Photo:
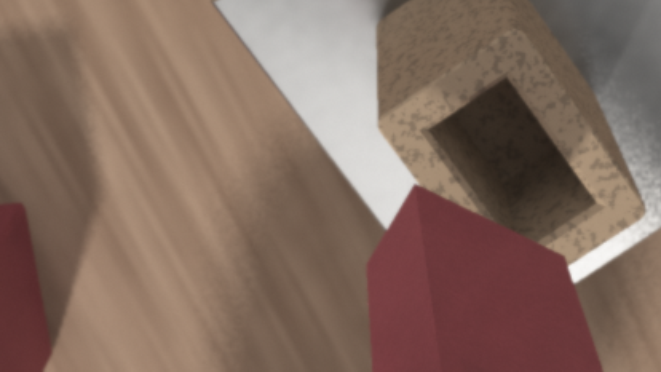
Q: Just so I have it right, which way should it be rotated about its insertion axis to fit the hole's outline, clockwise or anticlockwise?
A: Clockwise

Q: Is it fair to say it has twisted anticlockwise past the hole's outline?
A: Yes

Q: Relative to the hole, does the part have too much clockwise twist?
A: No.

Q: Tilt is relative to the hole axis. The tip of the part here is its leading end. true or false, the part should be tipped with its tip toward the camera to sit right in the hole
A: false

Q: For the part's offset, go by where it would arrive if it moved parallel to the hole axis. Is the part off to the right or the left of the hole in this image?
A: The left

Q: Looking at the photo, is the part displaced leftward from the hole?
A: Yes

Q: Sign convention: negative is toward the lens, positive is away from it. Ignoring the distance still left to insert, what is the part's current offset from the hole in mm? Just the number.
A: 6.2

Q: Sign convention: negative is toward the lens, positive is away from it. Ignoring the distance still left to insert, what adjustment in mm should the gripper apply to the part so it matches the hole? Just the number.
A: -6.2
